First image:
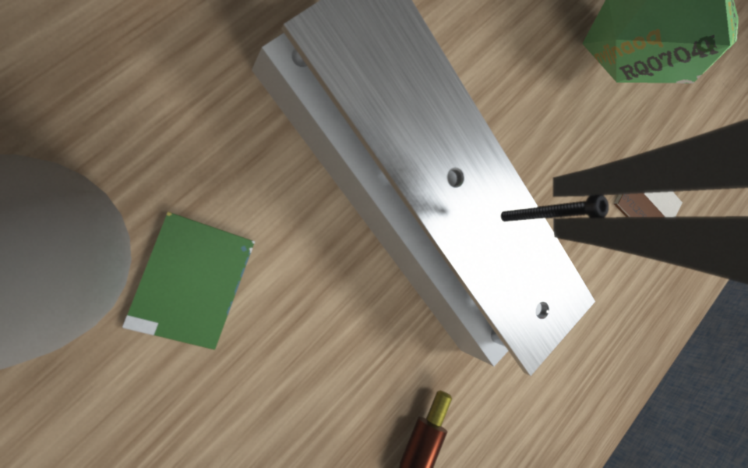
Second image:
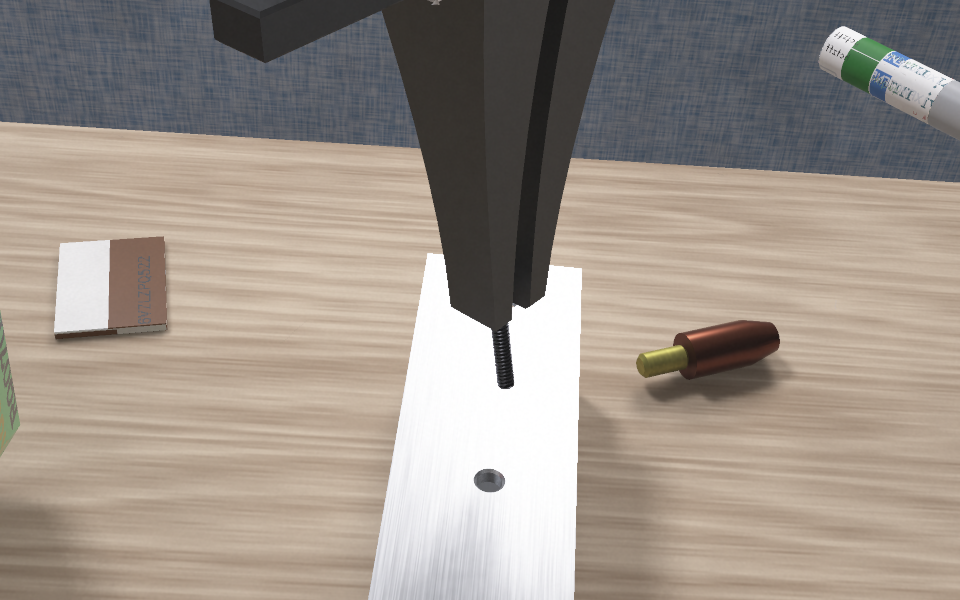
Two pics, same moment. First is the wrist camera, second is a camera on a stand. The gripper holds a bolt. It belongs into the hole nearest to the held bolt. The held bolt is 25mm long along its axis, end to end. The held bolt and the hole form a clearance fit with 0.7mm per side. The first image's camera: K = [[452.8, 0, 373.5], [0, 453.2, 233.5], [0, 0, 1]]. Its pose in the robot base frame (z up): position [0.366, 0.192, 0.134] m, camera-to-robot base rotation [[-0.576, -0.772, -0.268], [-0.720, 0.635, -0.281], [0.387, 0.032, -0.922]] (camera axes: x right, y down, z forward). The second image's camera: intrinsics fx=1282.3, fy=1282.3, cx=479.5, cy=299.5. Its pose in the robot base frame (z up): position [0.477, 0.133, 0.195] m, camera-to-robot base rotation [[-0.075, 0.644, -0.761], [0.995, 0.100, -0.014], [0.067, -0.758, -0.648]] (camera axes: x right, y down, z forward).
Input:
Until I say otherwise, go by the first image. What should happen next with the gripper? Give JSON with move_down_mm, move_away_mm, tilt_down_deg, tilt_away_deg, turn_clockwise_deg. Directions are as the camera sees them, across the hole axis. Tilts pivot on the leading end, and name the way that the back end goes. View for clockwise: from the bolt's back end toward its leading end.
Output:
{"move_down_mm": -10.4, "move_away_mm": -5.6, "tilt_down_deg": 4, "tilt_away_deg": -9, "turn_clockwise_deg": 0}
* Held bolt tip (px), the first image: (503, 216)
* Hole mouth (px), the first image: (455, 177)
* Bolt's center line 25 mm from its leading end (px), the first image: (602, 206)
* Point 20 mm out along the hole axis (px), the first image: (507, 170)
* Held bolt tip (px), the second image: (506, 384)
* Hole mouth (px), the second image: (489, 480)
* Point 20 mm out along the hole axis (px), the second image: (498, 394)
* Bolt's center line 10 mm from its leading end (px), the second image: (501, 338)
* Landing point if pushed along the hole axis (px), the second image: (501, 429)
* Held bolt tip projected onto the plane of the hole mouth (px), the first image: (476, 216)

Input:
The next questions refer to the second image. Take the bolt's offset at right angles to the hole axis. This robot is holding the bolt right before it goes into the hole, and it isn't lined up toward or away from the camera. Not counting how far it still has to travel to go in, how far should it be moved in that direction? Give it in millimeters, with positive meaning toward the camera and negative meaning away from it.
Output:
+11.8 mm
